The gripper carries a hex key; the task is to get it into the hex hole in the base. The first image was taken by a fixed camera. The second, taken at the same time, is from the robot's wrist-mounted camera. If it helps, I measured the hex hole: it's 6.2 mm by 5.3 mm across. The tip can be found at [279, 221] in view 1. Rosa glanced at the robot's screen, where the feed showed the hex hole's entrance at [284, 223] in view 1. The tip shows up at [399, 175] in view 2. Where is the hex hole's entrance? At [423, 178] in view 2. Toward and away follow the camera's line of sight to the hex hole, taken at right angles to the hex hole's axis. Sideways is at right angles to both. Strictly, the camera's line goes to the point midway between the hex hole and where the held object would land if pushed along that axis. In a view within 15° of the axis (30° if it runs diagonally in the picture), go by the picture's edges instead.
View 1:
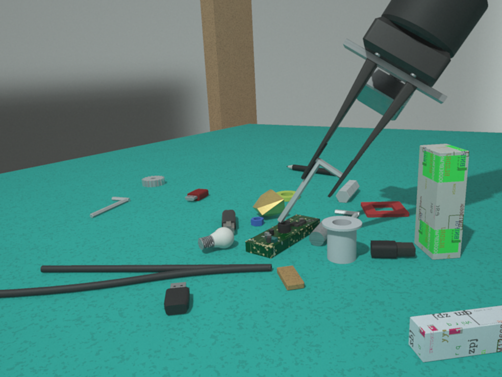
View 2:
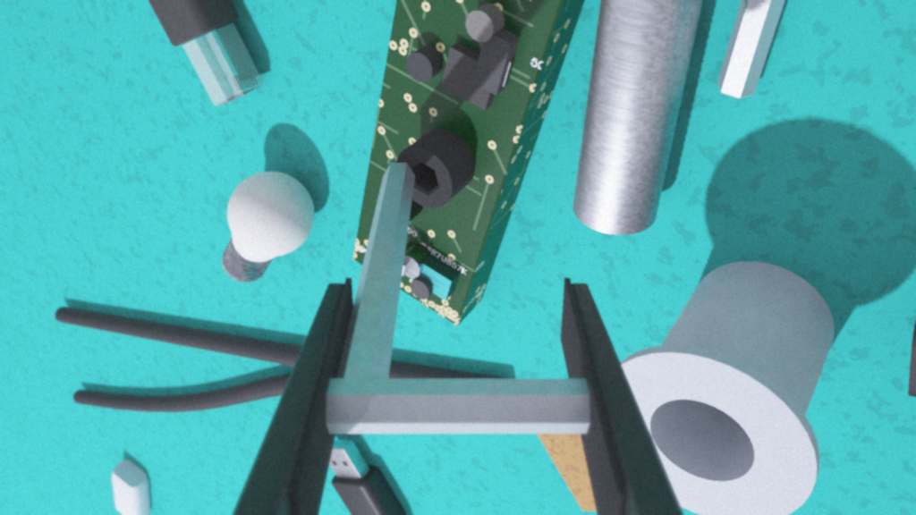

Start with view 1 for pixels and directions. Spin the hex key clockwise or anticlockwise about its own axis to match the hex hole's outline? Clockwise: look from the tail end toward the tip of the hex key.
Clockwise
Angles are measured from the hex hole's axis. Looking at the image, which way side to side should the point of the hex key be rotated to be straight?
Right
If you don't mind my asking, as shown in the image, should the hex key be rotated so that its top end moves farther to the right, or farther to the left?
Its top end should move 34° farther to the left.
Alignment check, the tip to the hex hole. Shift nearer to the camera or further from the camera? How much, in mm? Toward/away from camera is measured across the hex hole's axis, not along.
1.5 mm nearer
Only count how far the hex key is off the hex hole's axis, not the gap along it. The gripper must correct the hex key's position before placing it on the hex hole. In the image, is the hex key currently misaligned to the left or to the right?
To the left
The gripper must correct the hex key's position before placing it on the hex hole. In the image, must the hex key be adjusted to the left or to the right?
To the right
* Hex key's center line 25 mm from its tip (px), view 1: [293, 200]
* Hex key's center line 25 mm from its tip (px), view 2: [389, 231]
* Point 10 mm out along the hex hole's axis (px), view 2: [391, 203]
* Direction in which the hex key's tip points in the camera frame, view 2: [0.00, -0.44, 0.90]
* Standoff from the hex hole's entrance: 1.5 mm
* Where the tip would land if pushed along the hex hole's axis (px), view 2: [403, 171]
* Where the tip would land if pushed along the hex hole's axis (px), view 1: [279, 222]
